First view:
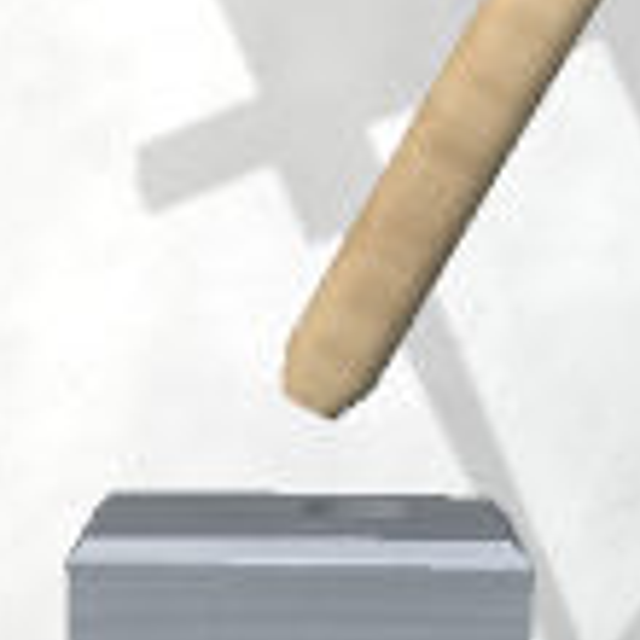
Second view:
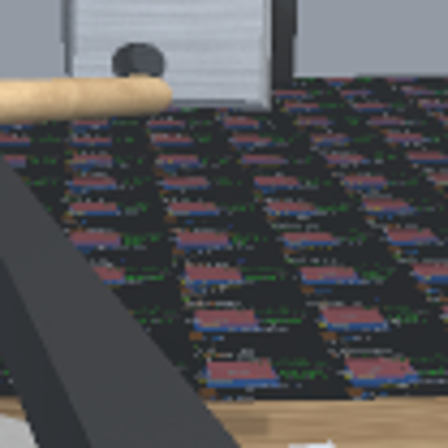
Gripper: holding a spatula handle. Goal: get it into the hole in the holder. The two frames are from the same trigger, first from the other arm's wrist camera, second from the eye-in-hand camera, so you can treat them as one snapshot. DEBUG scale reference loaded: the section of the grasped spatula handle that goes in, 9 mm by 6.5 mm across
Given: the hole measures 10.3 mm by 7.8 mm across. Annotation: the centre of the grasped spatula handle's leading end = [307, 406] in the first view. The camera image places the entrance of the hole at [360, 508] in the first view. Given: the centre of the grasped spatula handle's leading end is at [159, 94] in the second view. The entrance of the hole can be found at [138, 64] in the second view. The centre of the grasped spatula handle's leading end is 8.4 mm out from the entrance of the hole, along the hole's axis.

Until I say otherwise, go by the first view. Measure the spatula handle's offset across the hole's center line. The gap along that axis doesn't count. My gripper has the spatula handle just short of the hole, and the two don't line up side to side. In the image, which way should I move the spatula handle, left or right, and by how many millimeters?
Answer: Right, 4.9 mm
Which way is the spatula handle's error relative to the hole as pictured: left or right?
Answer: Left
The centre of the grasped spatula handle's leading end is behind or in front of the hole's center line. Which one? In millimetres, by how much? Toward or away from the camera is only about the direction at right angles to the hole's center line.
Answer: behind, 4.7 mm
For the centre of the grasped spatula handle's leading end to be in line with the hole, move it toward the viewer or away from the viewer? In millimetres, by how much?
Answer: toward, 4.7 mm
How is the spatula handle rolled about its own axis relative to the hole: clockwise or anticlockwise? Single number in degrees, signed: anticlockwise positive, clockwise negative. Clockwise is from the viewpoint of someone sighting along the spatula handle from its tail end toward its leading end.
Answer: 0
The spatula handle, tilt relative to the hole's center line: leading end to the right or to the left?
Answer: left
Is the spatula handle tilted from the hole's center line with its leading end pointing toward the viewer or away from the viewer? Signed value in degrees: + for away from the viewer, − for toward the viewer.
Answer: 1
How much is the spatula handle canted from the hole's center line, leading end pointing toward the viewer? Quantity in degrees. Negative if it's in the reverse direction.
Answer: -1
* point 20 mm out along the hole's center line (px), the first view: [365, 285]
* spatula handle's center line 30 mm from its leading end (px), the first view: [471, 120]
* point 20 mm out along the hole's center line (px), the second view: [126, 70]
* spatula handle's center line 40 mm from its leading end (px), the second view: [19, 101]
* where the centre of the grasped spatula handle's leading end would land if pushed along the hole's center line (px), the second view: [163, 91]
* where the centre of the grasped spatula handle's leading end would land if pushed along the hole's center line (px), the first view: [306, 496]
